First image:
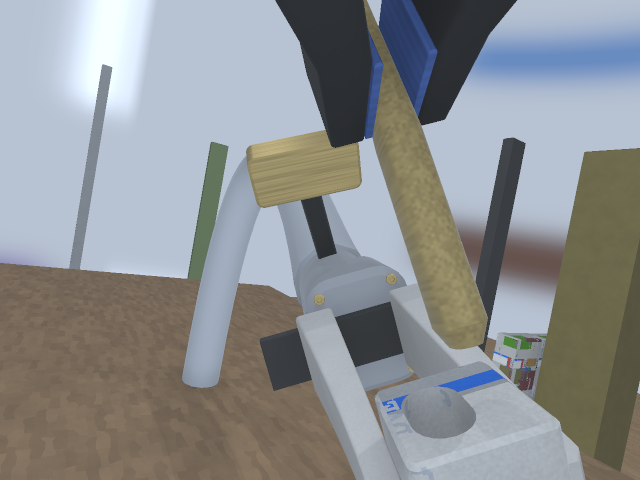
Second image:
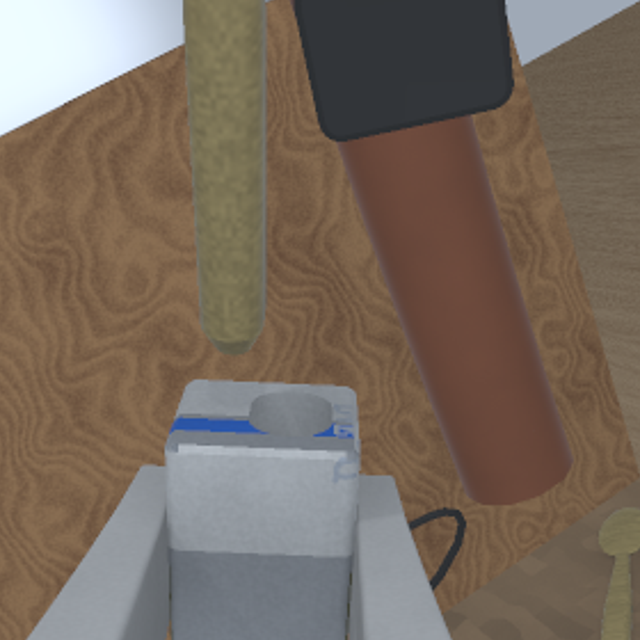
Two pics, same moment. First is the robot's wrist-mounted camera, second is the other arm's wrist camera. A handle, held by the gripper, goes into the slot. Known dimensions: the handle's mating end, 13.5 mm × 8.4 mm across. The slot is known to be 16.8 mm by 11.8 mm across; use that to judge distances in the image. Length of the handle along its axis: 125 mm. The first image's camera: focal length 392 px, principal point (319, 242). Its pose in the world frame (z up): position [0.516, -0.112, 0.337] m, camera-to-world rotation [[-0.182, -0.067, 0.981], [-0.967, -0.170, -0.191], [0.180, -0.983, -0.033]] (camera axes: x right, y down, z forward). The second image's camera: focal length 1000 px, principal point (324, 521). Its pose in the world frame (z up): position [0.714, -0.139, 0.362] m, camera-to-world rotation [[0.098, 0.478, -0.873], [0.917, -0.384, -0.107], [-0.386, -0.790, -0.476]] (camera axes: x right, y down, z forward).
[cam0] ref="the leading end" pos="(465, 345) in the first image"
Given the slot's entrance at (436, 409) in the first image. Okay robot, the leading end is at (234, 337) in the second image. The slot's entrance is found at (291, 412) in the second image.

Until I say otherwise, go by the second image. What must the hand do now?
Tilt the handle's rear end 16.5° further from the camera, pivoting on its leading end. Move the handle 8 mm to the right. Then guide it straight in.
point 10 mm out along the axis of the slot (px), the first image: (424, 360)
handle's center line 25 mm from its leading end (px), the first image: (423, 218)
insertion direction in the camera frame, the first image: [0.25, 0.96, 0.11]
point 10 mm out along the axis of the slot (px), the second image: (293, 345)
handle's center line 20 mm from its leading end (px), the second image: (230, 202)
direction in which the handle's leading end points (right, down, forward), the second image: [-0.04, 0.71, 0.71]
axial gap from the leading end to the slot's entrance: 11 mm
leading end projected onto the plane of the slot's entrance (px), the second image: (234, 410)
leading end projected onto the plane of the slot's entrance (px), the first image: (477, 397)

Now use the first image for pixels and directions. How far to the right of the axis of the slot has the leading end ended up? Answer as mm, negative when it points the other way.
8

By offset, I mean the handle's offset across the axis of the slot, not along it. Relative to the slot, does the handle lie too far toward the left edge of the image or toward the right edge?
It lies too far toward the right edge.

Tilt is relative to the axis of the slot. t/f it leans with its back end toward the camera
false

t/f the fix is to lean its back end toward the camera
true
